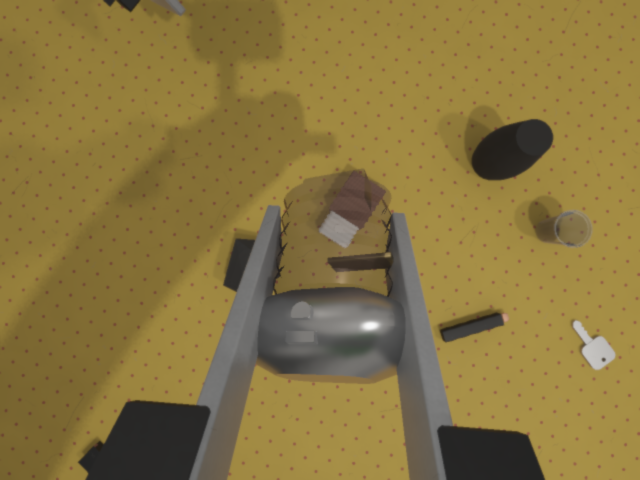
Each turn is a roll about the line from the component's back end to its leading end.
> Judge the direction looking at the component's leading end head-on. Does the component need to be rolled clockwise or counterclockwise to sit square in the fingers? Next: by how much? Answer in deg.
counterclockwise, 21 deg
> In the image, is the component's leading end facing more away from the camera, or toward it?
away
